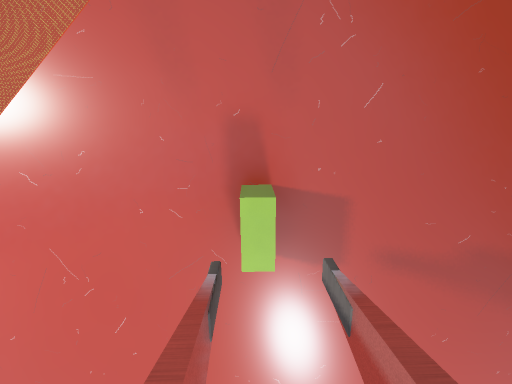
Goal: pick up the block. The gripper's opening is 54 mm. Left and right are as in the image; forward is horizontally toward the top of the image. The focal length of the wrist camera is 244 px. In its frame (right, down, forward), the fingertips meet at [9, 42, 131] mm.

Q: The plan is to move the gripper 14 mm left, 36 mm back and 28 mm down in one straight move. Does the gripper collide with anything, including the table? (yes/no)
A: no

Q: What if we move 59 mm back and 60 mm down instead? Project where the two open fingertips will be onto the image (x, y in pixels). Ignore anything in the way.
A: [232, 292] and [296, 290]

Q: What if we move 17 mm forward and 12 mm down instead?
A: [223, 232] and [318, 230]

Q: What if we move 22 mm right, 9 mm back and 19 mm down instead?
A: [261, 266] and [347, 264]
